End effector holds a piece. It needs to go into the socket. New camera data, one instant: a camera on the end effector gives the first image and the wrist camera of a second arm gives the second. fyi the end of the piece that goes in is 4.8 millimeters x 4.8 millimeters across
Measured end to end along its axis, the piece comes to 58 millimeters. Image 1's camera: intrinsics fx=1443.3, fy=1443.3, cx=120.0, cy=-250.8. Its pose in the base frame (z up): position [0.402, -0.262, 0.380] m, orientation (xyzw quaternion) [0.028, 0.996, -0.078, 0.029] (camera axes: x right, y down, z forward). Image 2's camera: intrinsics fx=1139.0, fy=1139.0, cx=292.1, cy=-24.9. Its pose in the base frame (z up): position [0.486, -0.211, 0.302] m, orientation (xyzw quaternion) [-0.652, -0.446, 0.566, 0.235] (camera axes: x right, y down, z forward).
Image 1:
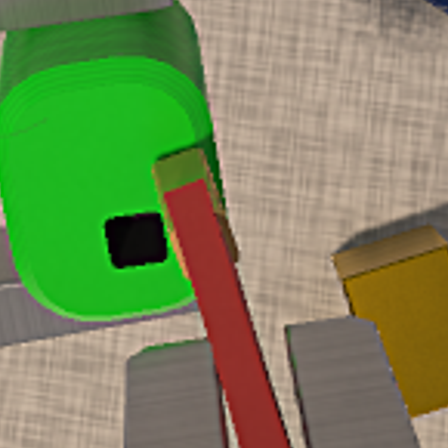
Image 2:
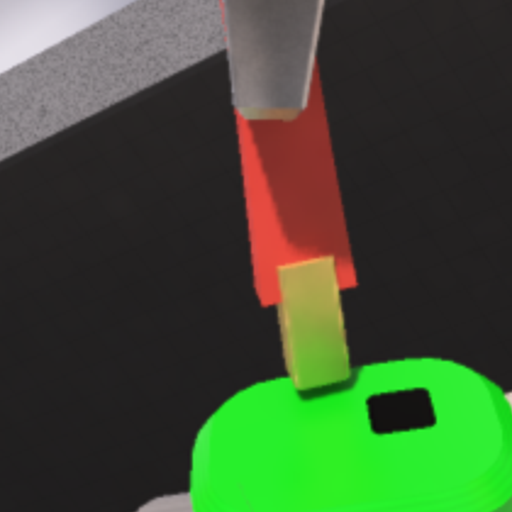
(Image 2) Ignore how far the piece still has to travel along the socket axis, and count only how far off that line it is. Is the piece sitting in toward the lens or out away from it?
out
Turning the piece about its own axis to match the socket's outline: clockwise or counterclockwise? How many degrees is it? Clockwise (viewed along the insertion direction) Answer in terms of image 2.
clockwise, 10°
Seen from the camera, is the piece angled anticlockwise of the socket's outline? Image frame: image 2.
Yes
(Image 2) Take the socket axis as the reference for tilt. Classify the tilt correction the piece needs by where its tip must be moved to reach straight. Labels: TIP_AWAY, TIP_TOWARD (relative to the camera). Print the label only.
TIP_AWAY
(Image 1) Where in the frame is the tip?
(183,176)
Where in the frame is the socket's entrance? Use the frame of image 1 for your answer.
(136,240)
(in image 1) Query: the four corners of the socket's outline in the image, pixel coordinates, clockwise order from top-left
(102,218), (161,209), (170,261), (112,270)
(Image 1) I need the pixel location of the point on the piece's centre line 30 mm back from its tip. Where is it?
(256,413)
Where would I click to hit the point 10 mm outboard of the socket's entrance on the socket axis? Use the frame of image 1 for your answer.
(140,311)
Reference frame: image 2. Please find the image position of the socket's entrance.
(400,410)
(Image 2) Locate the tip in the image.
(318,372)
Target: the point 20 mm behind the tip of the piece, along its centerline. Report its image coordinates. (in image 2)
(284,143)
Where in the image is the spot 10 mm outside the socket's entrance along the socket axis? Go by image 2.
(385,299)
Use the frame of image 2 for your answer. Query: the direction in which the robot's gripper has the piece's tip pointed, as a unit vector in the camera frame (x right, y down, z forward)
[0.14, 0.98, 0.16]
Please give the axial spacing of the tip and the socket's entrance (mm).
1.1 mm
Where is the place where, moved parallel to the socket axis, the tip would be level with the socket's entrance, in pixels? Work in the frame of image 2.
(319,383)
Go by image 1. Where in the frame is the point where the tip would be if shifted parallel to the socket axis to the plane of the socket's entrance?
(182,170)
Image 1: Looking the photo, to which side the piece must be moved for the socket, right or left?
Left
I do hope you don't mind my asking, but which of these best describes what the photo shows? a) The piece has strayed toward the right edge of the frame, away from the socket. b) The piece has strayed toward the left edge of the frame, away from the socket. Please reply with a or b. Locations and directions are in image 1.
a
